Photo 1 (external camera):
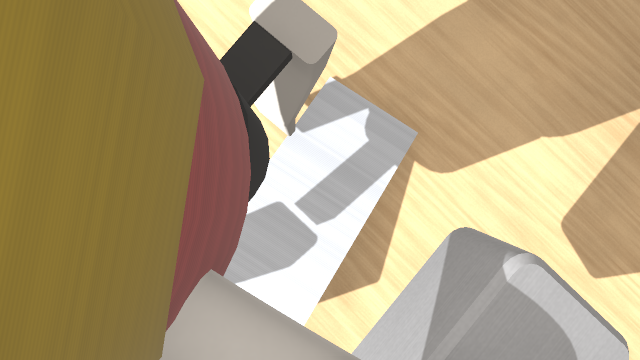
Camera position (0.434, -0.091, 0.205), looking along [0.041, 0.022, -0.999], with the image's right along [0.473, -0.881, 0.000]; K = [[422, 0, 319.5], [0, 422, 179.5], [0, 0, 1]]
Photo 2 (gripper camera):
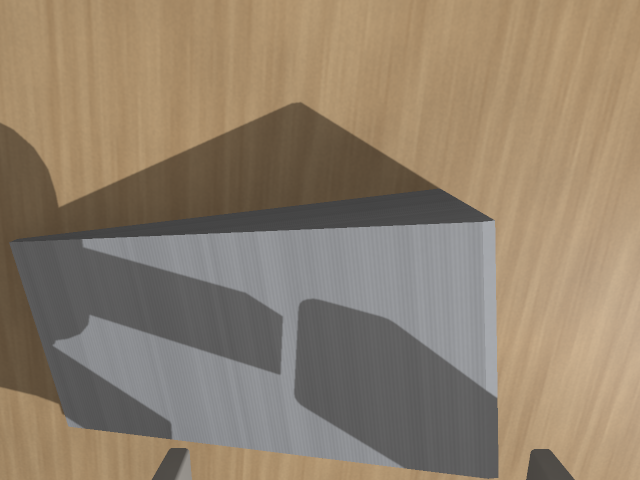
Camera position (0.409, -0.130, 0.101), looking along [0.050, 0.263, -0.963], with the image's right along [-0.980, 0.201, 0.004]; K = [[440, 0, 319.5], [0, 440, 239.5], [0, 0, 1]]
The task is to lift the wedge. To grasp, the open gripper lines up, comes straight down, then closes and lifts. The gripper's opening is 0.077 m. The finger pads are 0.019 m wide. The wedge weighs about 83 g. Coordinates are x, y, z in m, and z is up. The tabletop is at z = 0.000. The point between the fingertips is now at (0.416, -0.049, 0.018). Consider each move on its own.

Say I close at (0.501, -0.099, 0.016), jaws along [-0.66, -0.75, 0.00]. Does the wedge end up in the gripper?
No.

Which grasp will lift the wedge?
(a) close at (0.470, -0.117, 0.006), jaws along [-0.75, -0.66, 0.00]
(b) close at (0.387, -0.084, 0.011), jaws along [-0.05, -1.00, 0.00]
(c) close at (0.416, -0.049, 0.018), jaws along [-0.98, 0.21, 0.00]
(b)

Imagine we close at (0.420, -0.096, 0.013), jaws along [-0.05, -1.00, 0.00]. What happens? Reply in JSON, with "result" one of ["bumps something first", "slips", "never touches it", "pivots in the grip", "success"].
{"result": "success"}

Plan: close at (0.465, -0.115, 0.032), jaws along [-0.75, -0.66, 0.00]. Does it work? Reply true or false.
false

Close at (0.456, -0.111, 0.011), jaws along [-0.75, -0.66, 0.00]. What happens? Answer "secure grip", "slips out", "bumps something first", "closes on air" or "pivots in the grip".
slips out
